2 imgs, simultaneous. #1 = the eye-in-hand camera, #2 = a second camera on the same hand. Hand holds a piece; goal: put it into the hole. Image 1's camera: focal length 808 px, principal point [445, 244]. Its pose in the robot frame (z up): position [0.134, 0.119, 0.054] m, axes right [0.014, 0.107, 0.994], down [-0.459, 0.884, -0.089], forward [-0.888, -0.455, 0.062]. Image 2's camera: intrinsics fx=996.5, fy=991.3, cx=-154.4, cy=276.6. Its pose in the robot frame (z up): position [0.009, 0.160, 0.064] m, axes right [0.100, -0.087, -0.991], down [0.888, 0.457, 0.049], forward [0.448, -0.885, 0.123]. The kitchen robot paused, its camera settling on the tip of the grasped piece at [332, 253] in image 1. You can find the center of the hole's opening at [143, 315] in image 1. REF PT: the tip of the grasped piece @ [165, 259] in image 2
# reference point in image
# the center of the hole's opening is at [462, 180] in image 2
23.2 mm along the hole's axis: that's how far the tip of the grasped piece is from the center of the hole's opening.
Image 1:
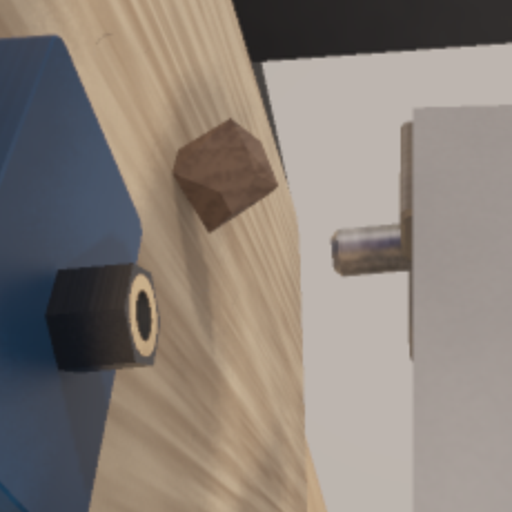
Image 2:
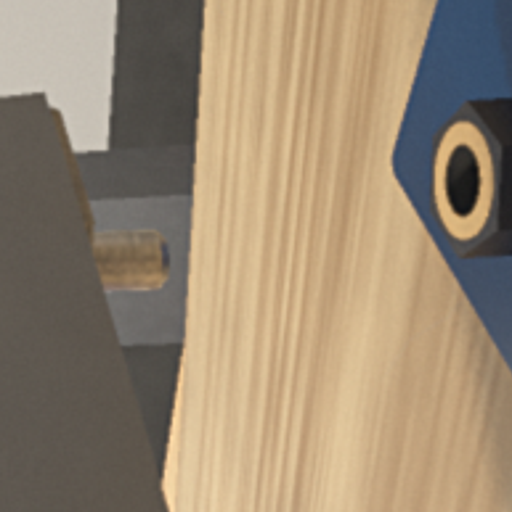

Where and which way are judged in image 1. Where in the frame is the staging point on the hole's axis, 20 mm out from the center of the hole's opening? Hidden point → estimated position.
[313, 299]
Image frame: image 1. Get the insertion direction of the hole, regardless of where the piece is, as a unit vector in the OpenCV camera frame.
[-0.99, 0.09, -0.06]
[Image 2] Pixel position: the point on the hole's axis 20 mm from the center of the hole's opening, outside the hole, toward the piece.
[212, 195]
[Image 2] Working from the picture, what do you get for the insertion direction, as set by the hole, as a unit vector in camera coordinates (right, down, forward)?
[0.99, -0.05, -0.12]
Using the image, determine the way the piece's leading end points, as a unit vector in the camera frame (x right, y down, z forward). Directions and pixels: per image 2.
[0.99, -0.04, -0.12]
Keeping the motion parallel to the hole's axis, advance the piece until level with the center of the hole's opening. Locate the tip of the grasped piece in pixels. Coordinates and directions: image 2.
[436, 245]
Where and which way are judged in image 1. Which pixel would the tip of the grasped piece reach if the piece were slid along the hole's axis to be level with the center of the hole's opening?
[124, 272]
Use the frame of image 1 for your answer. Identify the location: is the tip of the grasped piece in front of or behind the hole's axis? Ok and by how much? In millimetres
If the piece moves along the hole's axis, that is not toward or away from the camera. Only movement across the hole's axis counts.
5 mm in front
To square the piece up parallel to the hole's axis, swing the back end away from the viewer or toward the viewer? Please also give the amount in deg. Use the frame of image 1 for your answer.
1° toward
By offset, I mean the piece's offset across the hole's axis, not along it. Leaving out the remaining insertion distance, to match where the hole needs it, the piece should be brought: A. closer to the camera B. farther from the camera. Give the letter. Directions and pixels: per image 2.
A
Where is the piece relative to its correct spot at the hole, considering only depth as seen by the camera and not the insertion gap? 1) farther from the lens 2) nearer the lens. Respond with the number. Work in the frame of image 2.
1
